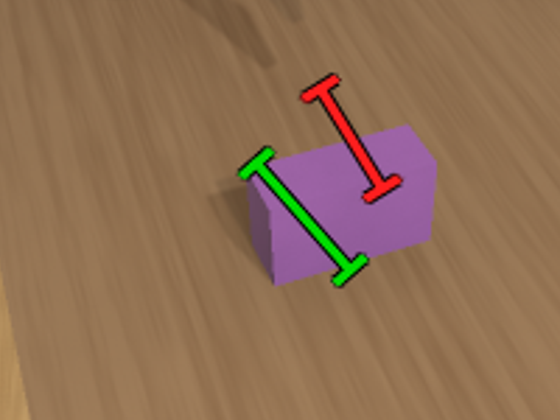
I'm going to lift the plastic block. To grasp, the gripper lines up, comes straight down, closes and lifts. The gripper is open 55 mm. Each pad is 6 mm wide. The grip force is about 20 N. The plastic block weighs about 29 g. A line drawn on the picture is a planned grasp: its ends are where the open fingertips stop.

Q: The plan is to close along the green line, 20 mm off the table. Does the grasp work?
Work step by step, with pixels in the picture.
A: Open fingertips: (256, 163) and (350, 270)
Way in: clear.
The fingers overlap it by 10 mm from their tips.
Width at the pads: 20 mm
Once gripped, the pads press on it head-on.
Weight: about 29 g
Center of mass: (341, 205), 16 mm horizontally from the middle of where it's gripped
The pads can hold that.
Answer: Yes.
